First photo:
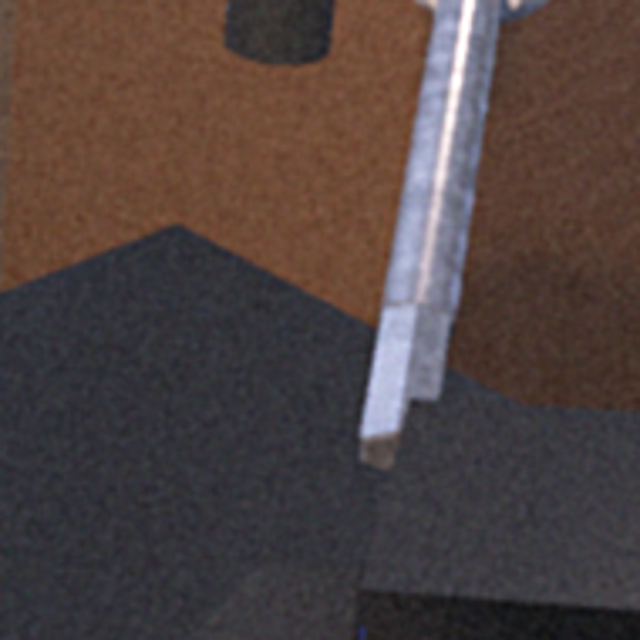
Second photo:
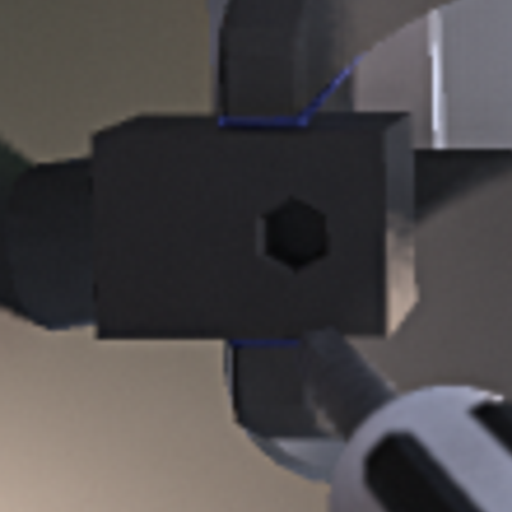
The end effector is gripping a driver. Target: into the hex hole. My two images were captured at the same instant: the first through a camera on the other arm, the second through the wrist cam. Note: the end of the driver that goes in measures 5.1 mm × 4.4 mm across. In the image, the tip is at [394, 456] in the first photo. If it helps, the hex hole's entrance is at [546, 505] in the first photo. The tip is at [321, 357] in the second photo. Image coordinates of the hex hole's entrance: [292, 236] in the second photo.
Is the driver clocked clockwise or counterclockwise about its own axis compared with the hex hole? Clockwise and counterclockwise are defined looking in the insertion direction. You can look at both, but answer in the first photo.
clockwise

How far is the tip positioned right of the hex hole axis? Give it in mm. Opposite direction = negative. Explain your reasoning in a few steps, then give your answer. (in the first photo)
Tip at [394, 456], hex hole at [546, 505]
Gap along the axis ≈ 0.9 mm
Pushed straight in, it lands at [392, 465]
Its miss has a component of 159.0 px left
Scale that way ≈ 16.23 px/mm
Offset = 159.0 / 16.23 = 9.8 mm
Answer: -9.8

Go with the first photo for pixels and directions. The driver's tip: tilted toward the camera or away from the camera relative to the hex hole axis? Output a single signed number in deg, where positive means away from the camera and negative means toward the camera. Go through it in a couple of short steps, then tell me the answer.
Tip at [394, 456]
30 mm back along its center line: [452, 105]
If it were straight, that would be at [459, 206]
The difference has a component of 109.0 px toward the camera
At about 11.29 px/mm, that's 109.0 / 11.29 = 9.7 mm
Its rear end leans asin(9.7 / 30) = 19° that way, so its tip points away from the camera
Answer: 19

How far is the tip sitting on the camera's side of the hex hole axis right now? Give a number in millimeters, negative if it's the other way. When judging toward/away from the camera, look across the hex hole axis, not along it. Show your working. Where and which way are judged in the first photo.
The first photo: tip at [394, 456], hex hole at [546, 505]
The second photo: tip at [321, 357], hex hole at [292, 236]
Let g be the gap along the axis, d the offset away from the first photo's camera, and s the offset to the right in the first photo
s ≈ -9.8 mm
In the first photo it looks 1.5 mm out along the axis: 0.66 g - 0.75 d - 0.05 s = 1.5
In the second photo it looks 4.2 mm out along the axis: 0.24 g + 0.86 d - 0.46 s = 4.2
Solving: g = 0.9 mm, d = -0.6 mm
Answer: 0.6

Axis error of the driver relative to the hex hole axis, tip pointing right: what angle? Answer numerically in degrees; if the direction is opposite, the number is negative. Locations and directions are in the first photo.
3

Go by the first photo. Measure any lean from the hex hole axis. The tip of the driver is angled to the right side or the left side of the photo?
It is angled to the right side.
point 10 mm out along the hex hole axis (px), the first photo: [559, 403]
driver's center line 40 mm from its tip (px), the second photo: [423, 478]
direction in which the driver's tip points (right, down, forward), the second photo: [-0.30, -0.02, 0.95]
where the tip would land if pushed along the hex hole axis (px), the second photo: [323, 354]
